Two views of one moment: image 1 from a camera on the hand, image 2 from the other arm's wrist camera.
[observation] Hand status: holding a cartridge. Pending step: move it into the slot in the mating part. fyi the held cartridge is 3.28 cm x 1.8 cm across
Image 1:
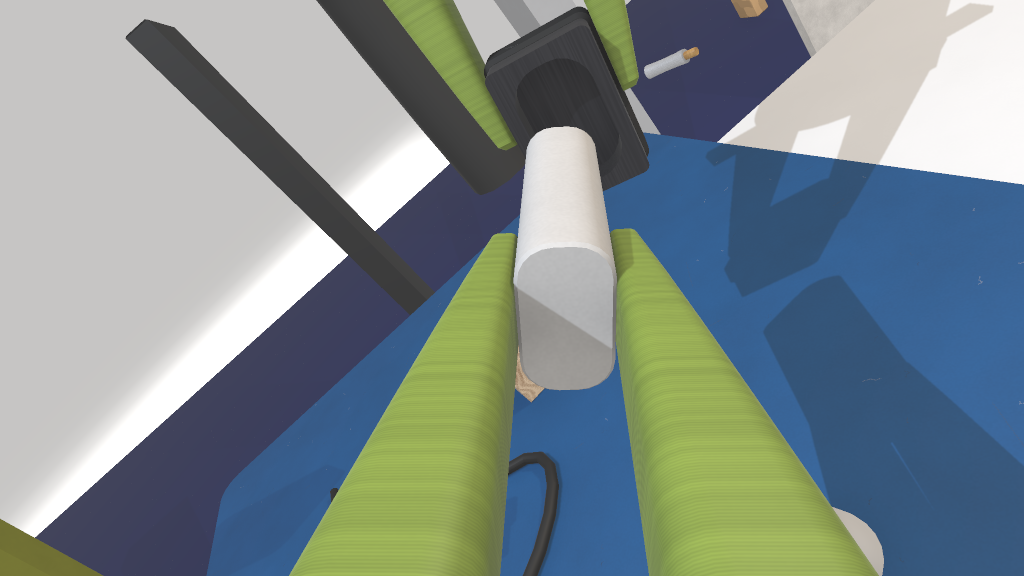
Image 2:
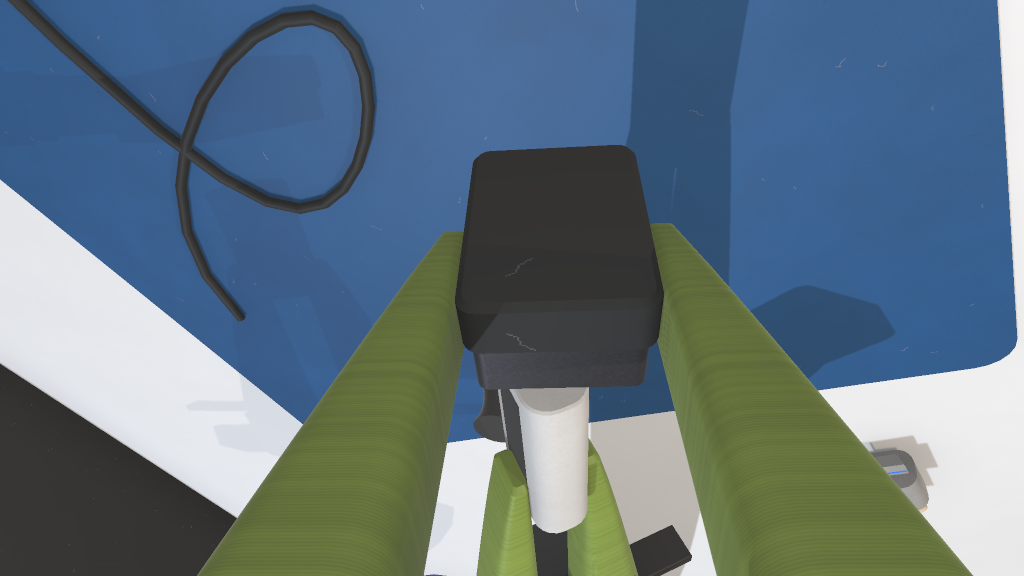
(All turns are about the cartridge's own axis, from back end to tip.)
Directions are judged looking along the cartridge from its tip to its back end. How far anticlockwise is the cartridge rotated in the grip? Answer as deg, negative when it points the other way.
0
